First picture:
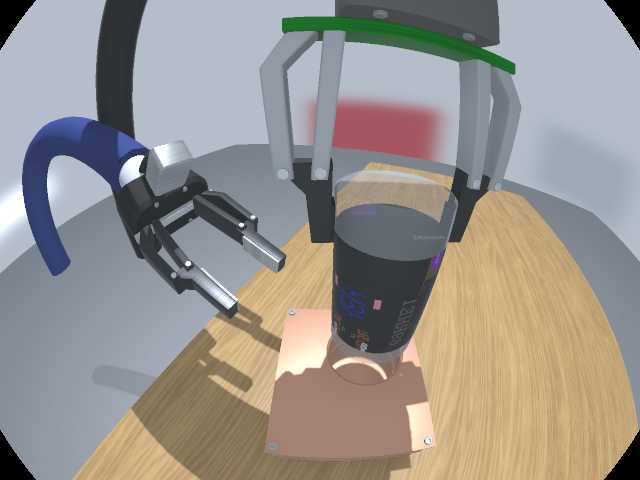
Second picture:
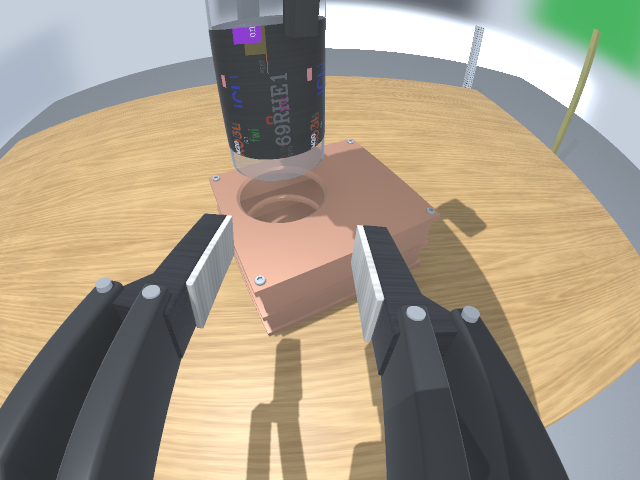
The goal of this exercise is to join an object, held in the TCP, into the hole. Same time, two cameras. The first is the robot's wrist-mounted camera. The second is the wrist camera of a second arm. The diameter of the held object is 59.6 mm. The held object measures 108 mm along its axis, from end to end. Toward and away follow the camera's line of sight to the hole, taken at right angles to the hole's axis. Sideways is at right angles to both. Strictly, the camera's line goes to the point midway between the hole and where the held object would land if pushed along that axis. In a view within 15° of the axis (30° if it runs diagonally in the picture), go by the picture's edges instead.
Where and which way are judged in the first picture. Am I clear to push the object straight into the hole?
Yes. It's lined up and straight, so push it straight in.

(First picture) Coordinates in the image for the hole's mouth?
(365, 350)

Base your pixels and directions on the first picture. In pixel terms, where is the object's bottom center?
(371, 330)

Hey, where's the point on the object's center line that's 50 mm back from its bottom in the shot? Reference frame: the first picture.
(382, 280)

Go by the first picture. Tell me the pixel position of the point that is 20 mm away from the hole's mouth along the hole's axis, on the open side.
(369, 337)

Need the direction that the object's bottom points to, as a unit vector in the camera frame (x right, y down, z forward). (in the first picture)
[0.01, 0.85, 0.52]

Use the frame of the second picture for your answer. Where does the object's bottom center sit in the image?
(278, 155)

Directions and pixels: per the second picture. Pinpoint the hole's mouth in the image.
(281, 191)

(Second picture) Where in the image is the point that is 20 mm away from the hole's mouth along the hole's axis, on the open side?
(279, 167)

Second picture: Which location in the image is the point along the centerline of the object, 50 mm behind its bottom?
(271, 82)

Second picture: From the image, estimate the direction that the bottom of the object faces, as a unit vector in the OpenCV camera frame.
[0.00, 0.66, 0.76]

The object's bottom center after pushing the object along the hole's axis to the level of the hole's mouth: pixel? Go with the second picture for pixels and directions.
(281, 191)

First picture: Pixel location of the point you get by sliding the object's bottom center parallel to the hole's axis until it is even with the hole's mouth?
(365, 350)
